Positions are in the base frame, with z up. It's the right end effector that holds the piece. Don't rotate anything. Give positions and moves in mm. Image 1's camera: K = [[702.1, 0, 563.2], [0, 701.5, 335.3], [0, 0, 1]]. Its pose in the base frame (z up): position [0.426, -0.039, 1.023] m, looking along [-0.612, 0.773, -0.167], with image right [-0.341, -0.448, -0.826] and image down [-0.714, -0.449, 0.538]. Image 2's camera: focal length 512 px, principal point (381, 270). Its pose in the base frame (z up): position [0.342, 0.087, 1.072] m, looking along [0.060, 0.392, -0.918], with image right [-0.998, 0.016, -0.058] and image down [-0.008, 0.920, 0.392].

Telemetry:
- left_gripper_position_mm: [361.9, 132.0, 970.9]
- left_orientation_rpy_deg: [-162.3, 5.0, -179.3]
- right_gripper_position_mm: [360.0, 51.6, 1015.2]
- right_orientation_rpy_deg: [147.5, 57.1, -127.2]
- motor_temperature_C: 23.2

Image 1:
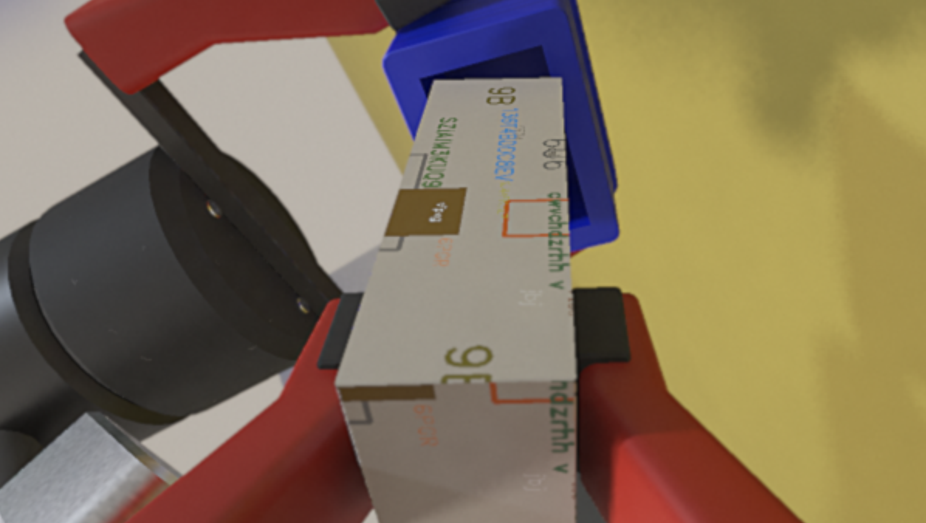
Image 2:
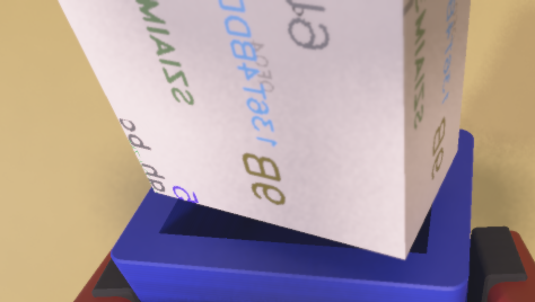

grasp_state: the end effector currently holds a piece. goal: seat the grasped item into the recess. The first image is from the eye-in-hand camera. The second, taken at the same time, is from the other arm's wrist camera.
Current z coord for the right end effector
1015.2 mm
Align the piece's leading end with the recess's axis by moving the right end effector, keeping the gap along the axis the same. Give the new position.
[361.4, 50.7, 1013.5]
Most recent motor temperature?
23.2 C
